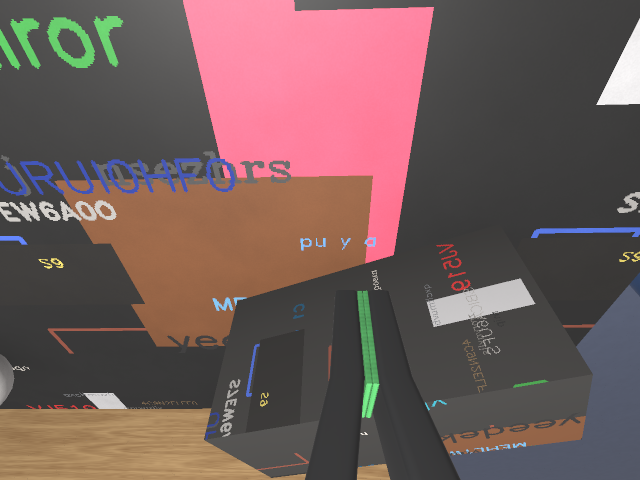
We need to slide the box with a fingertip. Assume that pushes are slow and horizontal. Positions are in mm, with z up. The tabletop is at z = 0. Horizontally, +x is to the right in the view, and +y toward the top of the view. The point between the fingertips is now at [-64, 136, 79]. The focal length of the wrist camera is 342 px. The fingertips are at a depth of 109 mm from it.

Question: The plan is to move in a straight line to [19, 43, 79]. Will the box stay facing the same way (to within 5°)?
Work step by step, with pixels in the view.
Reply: The push goes from [360, 309] to [511, 426].
In the view, it goes mostly right.
The center of mass is at [379, 358]. Projected to the push's height, it's at [388, 425].
The push's line passes above the center of mass.
Pushing right, above the center of mass, turns it clockwise.
Answer: No.
